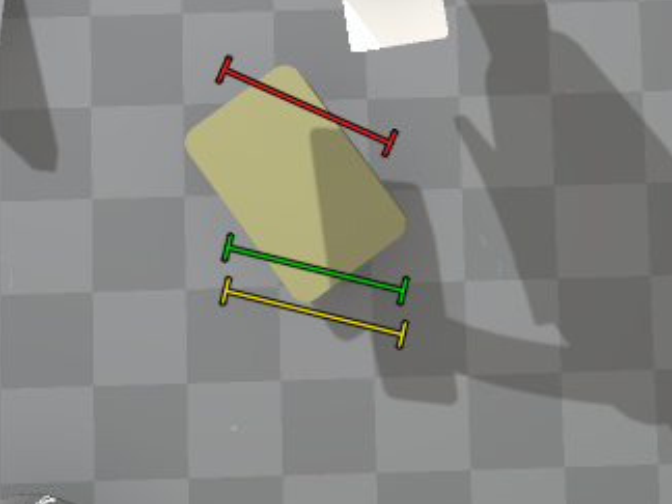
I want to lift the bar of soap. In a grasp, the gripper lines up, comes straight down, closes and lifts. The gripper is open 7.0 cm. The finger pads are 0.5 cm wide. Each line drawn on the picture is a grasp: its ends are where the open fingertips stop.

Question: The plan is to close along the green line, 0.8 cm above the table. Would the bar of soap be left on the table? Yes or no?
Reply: Yes
